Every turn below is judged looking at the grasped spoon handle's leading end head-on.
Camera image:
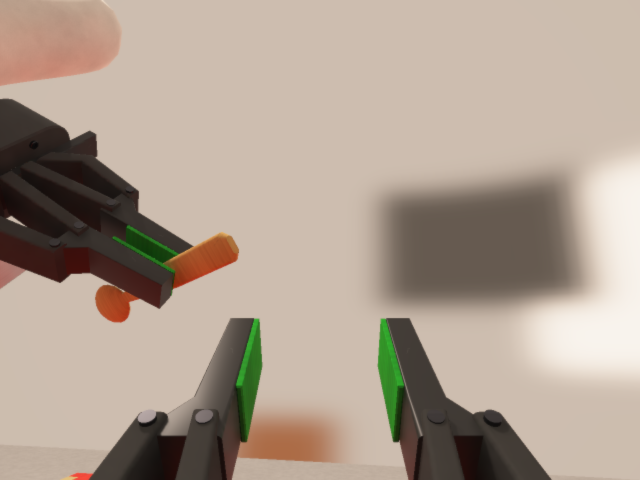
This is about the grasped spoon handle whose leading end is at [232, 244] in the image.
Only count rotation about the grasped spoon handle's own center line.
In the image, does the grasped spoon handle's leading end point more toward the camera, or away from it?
Toward
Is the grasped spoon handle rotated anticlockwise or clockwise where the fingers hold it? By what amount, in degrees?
15° clockwise
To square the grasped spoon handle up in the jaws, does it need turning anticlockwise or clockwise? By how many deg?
15° anticlockwise
